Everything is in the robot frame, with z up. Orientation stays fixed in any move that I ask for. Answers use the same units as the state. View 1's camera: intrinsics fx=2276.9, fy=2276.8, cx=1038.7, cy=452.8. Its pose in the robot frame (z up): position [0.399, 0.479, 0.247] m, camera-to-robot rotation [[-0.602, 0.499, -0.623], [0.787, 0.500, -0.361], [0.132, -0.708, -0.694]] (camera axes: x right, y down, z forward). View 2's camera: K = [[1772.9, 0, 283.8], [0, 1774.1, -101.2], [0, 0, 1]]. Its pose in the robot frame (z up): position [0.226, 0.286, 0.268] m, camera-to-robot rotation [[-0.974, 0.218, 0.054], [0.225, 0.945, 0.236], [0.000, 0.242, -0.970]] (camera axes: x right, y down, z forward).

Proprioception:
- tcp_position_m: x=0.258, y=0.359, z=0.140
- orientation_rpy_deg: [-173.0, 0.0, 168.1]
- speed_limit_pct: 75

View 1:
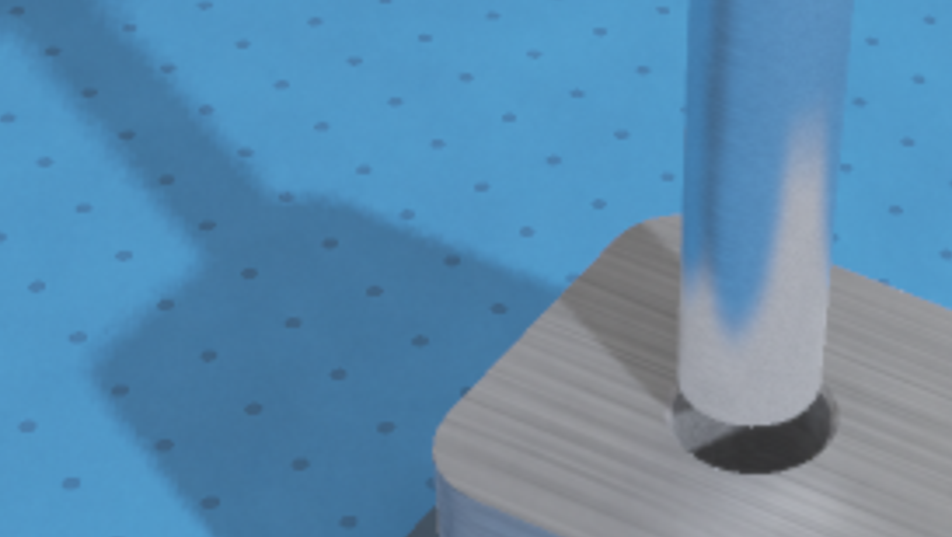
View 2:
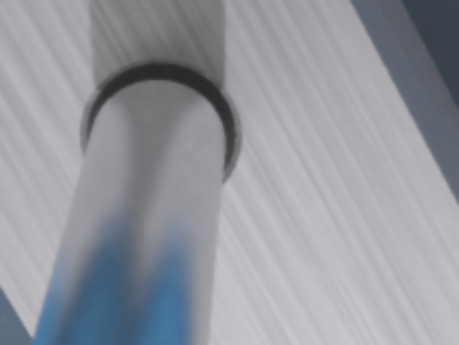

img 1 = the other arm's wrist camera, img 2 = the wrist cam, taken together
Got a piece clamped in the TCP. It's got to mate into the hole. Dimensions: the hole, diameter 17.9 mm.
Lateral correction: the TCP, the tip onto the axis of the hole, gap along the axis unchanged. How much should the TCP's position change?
x=0.000, y=0.001, z=0.000
